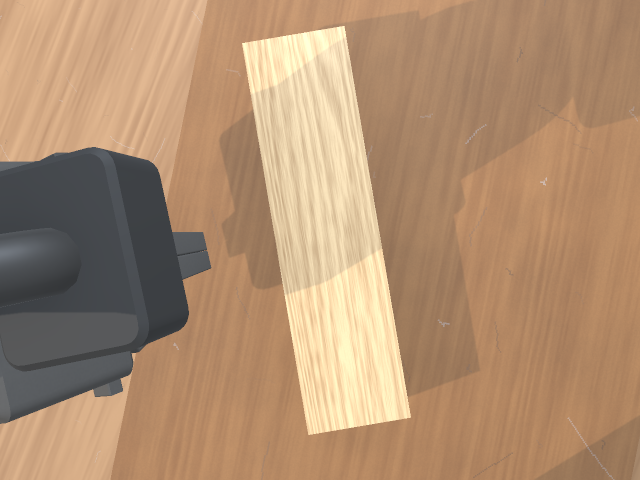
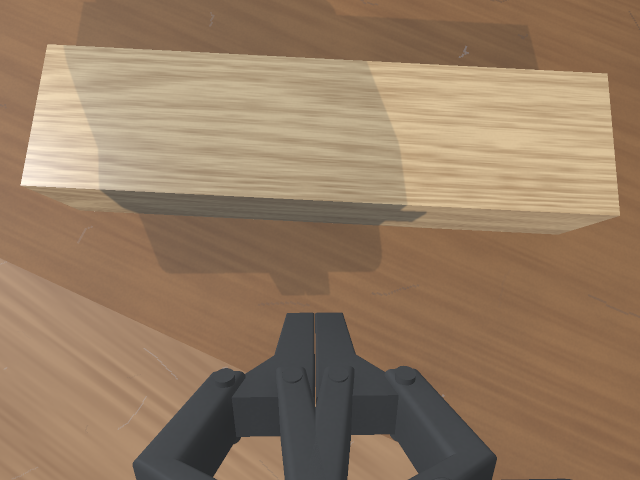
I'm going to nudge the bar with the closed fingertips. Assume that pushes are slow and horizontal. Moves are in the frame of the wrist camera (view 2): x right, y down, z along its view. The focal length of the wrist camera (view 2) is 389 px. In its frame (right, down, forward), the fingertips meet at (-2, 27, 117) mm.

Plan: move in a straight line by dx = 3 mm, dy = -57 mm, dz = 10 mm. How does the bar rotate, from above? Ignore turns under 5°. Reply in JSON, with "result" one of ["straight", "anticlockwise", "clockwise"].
{"result": "straight"}

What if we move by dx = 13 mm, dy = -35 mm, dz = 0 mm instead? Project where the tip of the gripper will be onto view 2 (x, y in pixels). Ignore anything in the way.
(356, 213)

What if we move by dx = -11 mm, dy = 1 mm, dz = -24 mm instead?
(269, 358)

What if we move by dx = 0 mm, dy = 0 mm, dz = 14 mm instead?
(315, 319)

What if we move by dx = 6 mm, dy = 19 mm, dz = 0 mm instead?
(334, 391)
